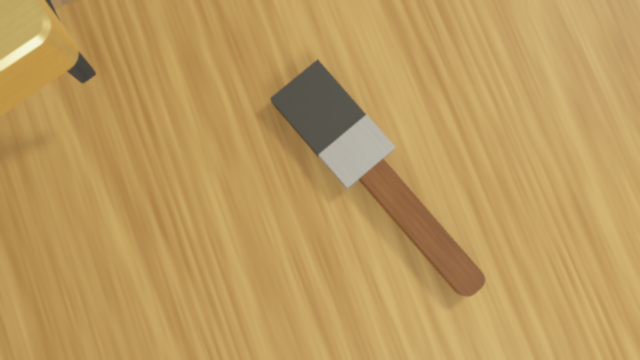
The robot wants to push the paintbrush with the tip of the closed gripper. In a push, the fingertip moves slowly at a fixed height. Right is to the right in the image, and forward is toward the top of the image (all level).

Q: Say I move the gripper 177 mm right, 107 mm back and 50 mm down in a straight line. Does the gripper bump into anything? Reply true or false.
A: true
